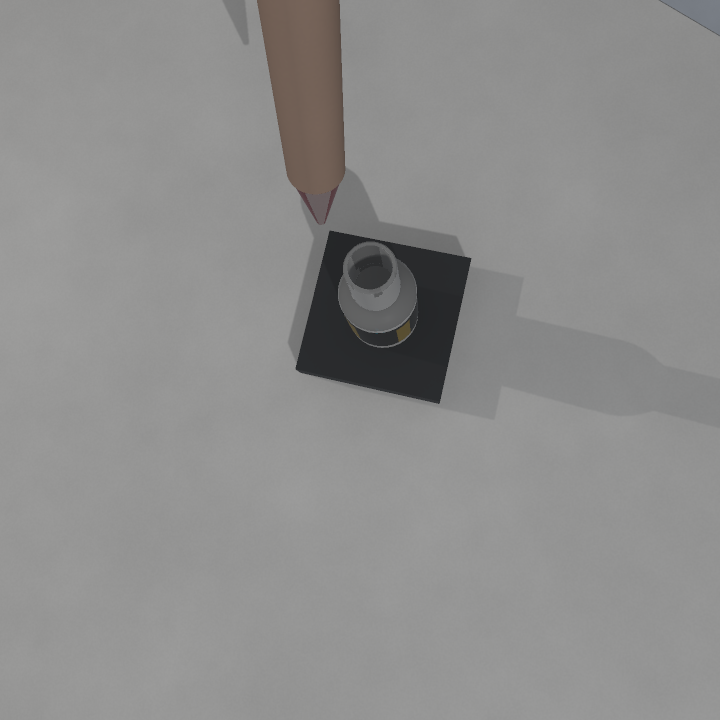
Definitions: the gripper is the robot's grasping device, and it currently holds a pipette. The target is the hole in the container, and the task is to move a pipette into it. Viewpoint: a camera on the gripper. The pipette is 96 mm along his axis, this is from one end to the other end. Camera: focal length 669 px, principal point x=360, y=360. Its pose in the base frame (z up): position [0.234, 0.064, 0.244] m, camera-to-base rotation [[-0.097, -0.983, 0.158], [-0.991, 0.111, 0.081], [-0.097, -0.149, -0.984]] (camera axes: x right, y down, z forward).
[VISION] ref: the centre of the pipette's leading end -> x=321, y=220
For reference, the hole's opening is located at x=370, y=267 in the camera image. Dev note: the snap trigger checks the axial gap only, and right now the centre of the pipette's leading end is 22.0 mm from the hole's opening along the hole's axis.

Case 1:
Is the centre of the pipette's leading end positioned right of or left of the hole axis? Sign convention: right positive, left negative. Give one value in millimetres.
-7.7
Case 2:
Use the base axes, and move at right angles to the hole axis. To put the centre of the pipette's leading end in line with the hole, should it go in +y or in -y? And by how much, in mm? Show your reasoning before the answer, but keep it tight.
Move right ≈ 7.7 mm, along [0.24, -0.97, 0.00]
Move away from the camera ≈ -8.5 mm, along [0.97, 0.24, 0.00]
y: 7.7 × -0.97 + -8.5 × 0.24 = -9.5 mm
Answer: 9.5 mm -y
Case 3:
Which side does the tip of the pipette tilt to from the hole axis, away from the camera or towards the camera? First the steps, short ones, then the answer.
Tip at x=321, y=220
50 mm back along its center line: x=305, y=65
If it were straight, that would be at x=275, y=116
The difference has a component of 40.2 px away from the camera
At about 5.37 px/mm, that's 40.2 / 5.37 = 7.5 mm
Its top leans asin(7.5 / 50) = 9° that way, so its tip points towards the camera
Answer: towards
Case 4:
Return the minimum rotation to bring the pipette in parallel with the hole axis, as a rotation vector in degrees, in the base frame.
[-7, -11, 0]
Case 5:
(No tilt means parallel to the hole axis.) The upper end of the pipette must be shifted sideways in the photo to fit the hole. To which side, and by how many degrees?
Left, 9°
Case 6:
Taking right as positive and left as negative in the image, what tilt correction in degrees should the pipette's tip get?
9°
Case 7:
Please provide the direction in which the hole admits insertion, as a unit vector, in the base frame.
[0.00, 0.00, -1.00]
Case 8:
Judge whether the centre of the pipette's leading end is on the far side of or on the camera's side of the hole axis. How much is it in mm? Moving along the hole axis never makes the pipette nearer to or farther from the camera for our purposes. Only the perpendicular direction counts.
8.5 mm to the far side
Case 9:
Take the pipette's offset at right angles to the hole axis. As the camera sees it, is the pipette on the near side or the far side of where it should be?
the far side
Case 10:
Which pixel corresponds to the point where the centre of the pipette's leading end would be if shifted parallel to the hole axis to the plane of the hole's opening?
x=333, y=249
